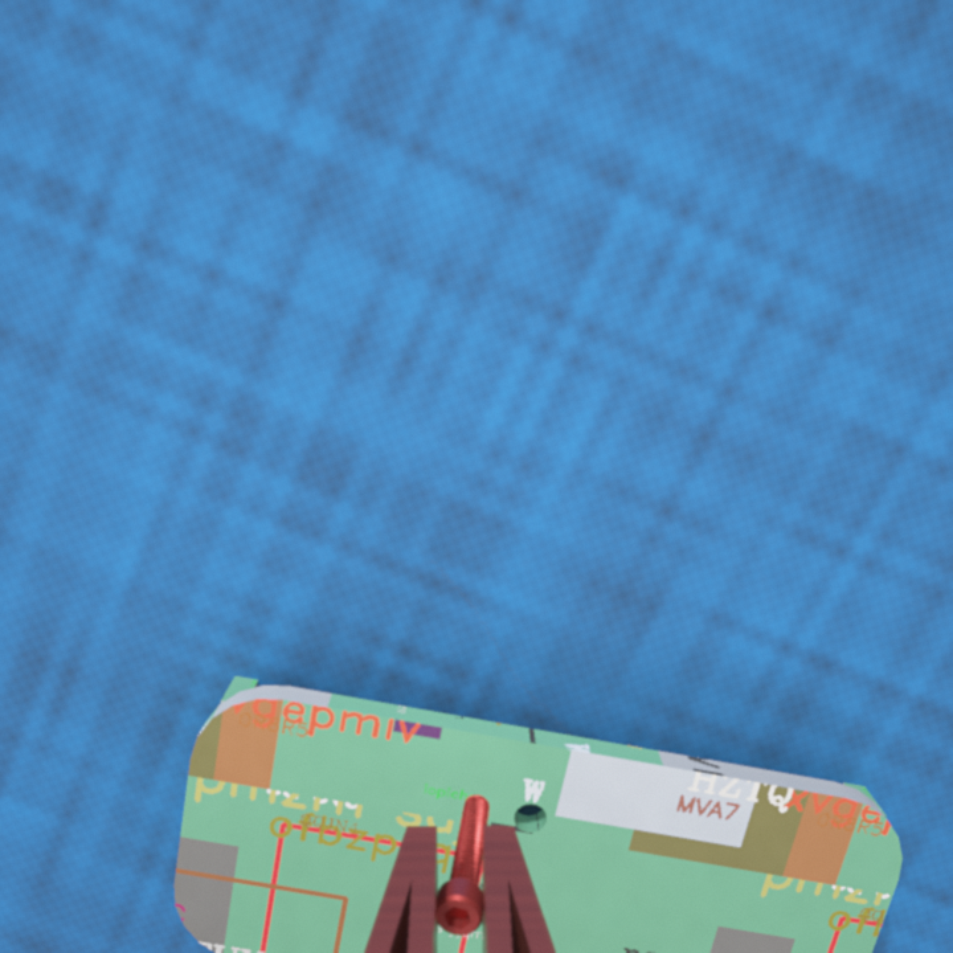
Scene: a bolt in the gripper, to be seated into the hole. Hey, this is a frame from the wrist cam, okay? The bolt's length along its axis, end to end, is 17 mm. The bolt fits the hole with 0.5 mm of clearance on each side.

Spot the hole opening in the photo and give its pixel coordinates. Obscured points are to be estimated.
(530,818)
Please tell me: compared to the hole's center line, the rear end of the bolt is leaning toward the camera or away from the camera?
away
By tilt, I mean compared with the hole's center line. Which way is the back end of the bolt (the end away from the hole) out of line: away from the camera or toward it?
Away from the camera
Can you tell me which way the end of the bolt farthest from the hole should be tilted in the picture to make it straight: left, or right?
Right
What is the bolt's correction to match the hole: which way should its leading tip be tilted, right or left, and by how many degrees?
Left, 7 degrees
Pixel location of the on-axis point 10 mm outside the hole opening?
(535,873)
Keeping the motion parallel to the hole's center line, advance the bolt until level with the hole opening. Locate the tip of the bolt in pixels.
(477,764)
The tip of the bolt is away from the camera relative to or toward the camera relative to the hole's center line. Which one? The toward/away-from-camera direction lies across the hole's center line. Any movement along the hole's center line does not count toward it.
toward
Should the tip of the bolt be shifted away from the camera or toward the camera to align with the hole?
away
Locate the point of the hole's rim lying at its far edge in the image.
(530,832)
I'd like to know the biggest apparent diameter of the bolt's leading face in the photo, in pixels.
27 px
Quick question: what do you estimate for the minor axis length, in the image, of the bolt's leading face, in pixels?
22 px
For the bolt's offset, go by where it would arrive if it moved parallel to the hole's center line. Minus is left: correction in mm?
6 mm
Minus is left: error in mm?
-6 mm
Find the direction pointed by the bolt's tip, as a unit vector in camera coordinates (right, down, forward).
[0.11, -0.28, 0.95]
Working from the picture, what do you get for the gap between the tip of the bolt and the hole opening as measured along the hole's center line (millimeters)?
8 mm
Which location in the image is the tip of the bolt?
(477,805)
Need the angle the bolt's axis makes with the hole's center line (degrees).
7°
